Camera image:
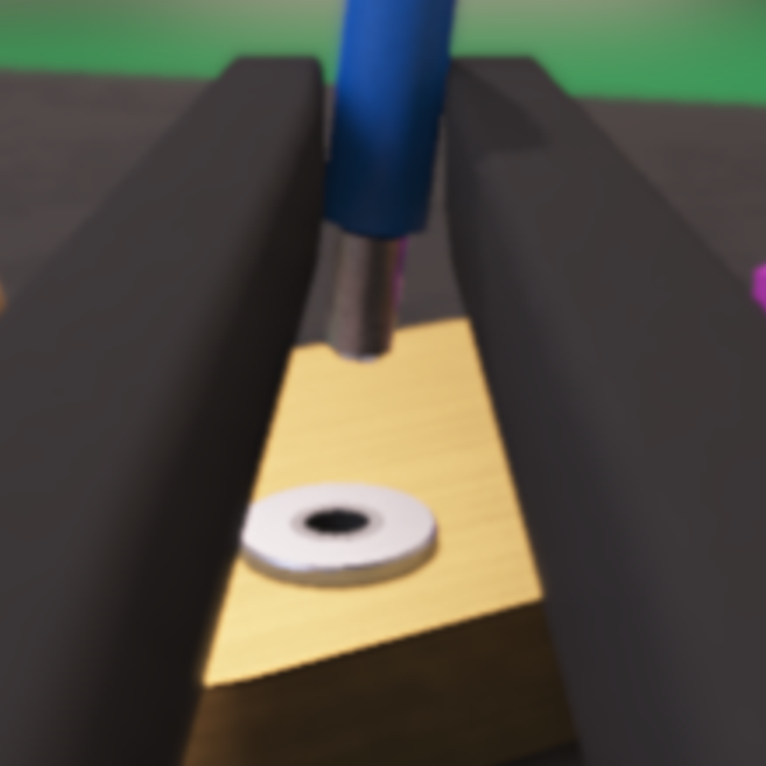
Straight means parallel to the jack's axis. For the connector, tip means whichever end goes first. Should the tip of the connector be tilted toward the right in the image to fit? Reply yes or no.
yes
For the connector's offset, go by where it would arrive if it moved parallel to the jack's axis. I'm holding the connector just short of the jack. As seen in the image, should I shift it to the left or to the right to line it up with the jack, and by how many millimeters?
To the left, 2.0 mm
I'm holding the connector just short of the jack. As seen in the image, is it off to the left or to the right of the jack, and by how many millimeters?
To the right, 2.0 mm
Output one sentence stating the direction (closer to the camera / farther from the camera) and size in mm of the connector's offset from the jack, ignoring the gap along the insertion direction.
The connector is 5.2 mm closer to the camera.
